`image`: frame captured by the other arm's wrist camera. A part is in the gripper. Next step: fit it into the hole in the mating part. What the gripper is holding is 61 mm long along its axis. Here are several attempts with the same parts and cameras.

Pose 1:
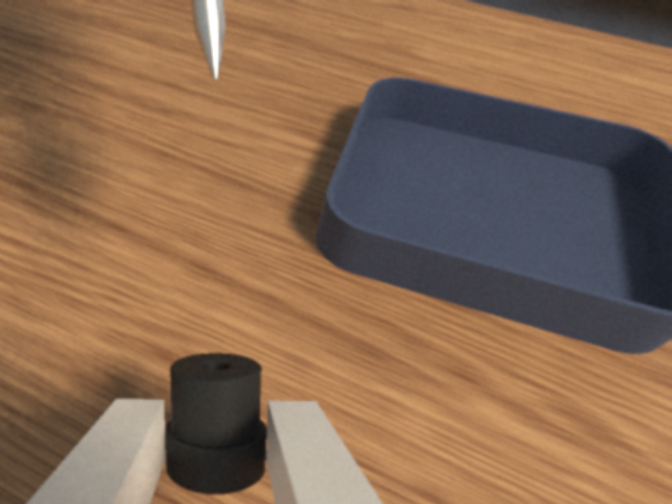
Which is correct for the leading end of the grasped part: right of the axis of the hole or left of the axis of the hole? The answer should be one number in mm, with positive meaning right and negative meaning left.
0.0

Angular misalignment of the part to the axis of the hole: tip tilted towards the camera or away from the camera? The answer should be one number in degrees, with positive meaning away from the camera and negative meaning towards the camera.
-6
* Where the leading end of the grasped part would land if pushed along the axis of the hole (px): [215, 365]

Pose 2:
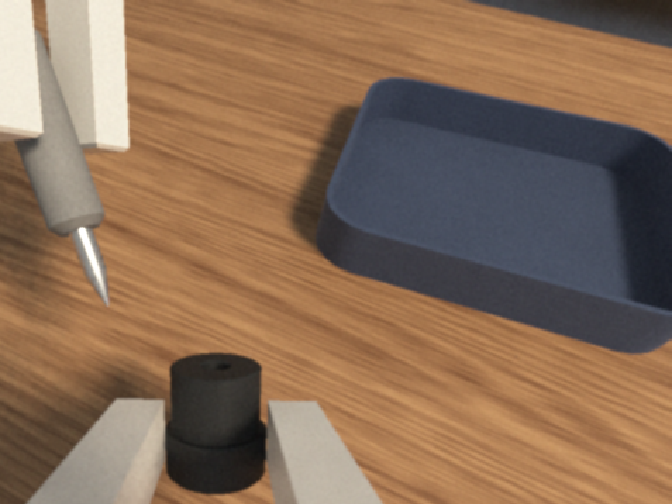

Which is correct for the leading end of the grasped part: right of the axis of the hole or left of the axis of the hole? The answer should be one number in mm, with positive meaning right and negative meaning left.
-23.3

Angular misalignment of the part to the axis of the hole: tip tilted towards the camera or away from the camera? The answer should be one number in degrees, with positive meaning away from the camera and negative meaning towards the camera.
-8
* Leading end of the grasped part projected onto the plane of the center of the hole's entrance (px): [110, 343]

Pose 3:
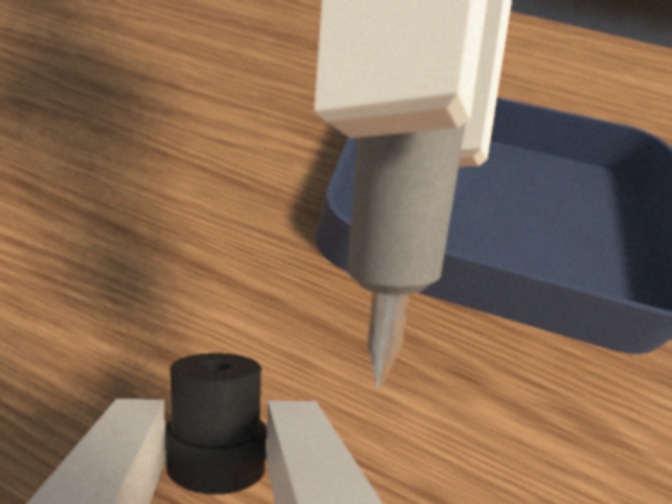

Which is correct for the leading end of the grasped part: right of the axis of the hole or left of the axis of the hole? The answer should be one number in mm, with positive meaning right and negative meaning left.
+30.5

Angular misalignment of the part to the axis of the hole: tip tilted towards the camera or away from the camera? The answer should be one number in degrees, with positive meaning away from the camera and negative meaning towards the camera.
+10
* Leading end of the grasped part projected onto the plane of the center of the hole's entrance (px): [378, 397]

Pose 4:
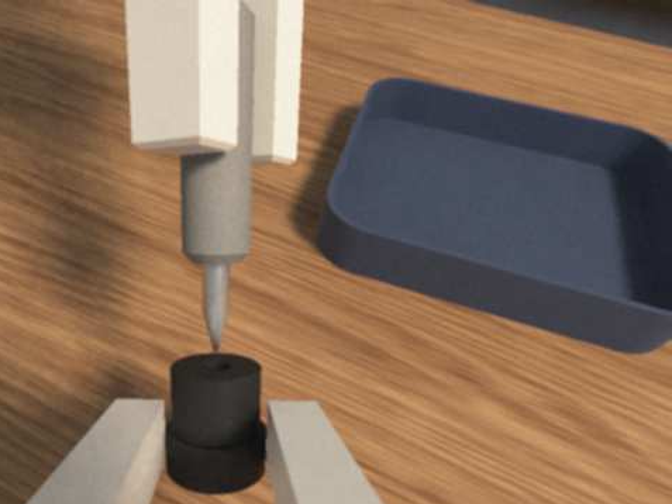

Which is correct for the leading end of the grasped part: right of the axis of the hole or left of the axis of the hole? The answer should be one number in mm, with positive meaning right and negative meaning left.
0.0

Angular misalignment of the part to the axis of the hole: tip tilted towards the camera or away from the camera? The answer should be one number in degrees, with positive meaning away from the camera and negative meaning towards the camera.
0
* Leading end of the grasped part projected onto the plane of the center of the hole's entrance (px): [215, 365]

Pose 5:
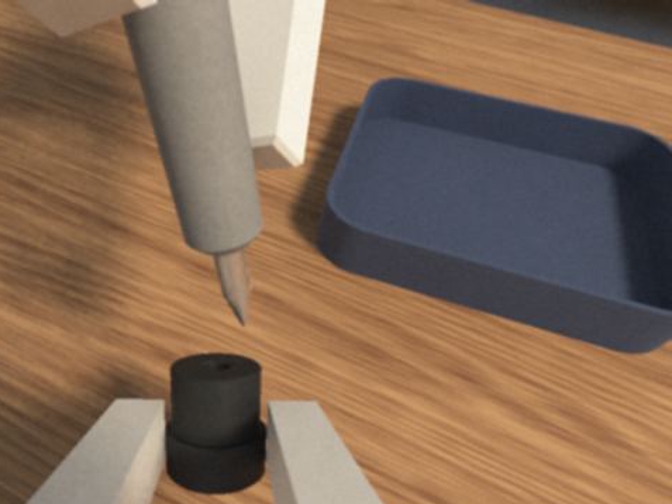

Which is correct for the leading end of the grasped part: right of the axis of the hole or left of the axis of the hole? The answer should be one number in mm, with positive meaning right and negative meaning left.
+5.6

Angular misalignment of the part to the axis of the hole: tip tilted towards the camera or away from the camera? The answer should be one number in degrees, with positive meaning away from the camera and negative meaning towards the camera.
+25
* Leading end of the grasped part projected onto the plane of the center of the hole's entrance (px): [243, 371]

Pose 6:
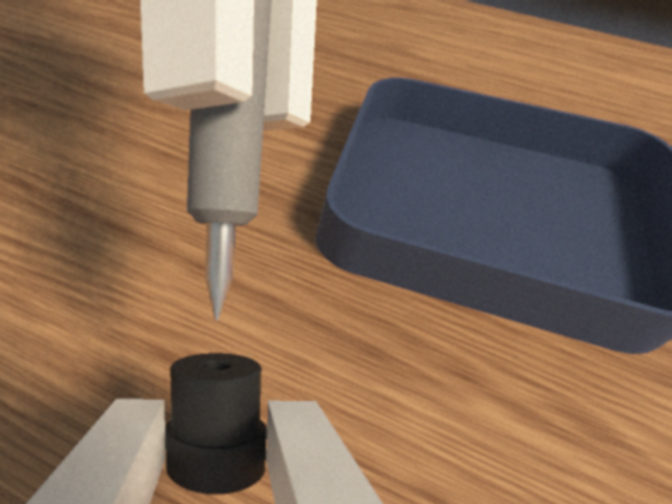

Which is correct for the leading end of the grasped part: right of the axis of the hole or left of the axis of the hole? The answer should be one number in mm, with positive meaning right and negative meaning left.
+0.1

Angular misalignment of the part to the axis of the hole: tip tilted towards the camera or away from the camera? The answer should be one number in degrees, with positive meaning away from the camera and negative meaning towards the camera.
-4
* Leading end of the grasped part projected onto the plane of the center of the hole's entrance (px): [216, 369]

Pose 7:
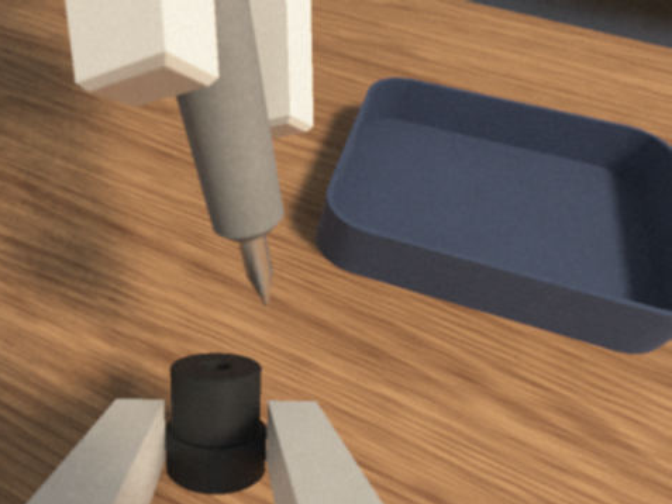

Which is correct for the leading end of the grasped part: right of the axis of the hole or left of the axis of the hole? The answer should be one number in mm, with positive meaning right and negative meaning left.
+10.4

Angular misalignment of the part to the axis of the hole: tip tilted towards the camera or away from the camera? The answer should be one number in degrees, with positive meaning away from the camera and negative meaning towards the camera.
+27
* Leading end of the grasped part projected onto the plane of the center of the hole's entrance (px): [264, 358]

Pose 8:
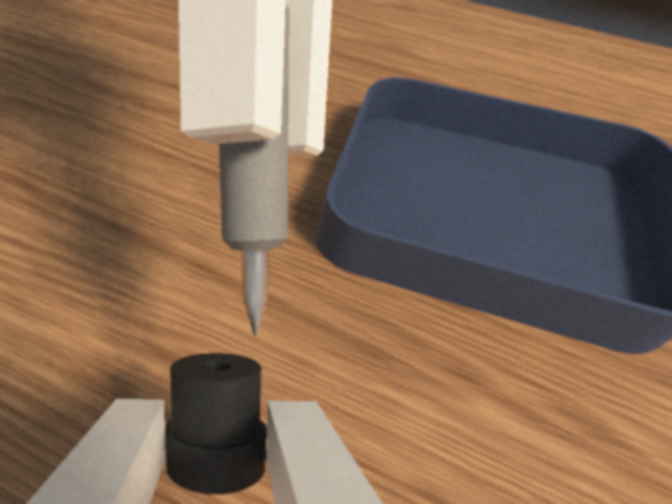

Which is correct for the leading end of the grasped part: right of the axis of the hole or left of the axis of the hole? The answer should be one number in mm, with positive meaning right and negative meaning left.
+8.3

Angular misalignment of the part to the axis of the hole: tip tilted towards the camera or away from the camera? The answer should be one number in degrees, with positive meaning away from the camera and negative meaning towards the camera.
+1
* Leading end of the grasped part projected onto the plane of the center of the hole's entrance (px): [254, 358]
